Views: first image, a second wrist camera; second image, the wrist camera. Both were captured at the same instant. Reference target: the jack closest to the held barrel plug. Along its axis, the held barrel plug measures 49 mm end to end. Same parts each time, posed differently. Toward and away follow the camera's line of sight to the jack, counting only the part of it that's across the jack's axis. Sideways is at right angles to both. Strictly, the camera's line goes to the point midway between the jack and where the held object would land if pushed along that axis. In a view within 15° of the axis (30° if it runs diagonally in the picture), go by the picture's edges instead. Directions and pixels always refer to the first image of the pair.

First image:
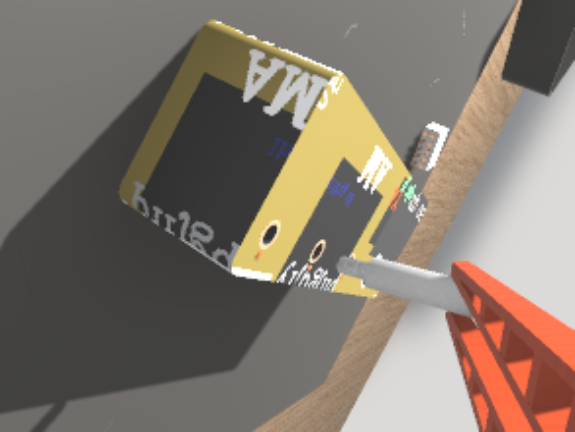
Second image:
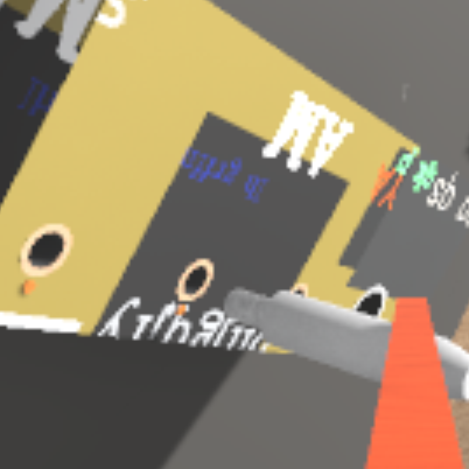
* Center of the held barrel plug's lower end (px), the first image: (339, 264)
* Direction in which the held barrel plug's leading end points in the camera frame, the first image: [-0.83, -0.22, 0.51]
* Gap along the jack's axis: 8.0 mm

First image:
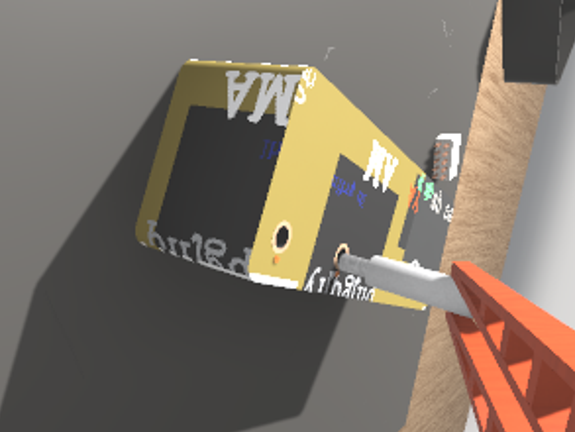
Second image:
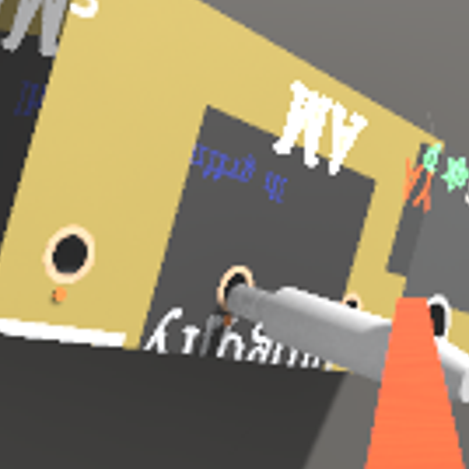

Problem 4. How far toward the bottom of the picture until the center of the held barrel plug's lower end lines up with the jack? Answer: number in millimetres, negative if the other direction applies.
-1.4
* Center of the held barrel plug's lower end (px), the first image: (341, 261)
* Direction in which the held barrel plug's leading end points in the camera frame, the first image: [-0.81, -0.24, 0.53]
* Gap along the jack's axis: 0.2 mm

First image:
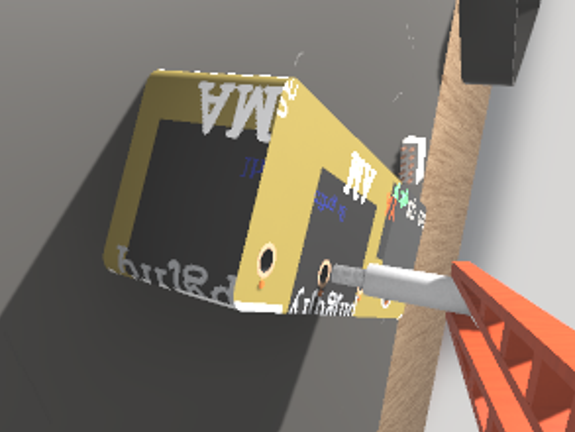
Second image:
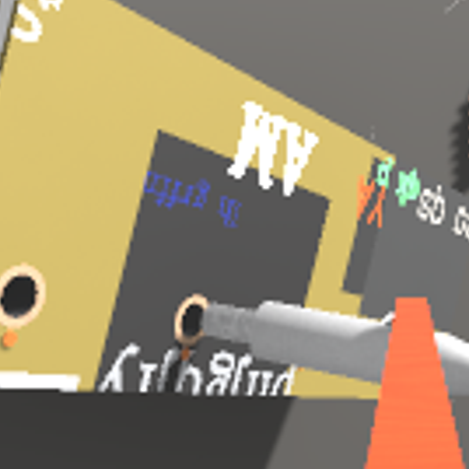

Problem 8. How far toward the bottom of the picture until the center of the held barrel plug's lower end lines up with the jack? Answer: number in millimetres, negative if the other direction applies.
+0.8
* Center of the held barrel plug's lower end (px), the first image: (331, 272)
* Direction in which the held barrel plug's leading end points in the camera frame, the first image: [-0.93, -0.15, 0.34]
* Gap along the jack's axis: 1.6 mm

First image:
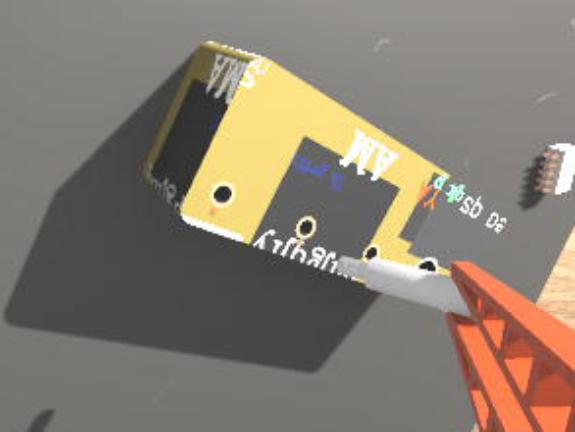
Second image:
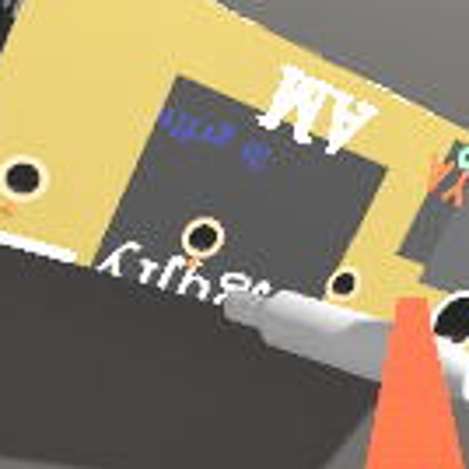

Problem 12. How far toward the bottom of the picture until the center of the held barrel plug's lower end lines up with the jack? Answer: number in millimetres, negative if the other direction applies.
-3.0
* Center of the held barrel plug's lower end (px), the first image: (339, 264)
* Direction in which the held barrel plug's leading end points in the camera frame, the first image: [-0.83, -0.22, 0.51]
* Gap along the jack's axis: 26.8 mm
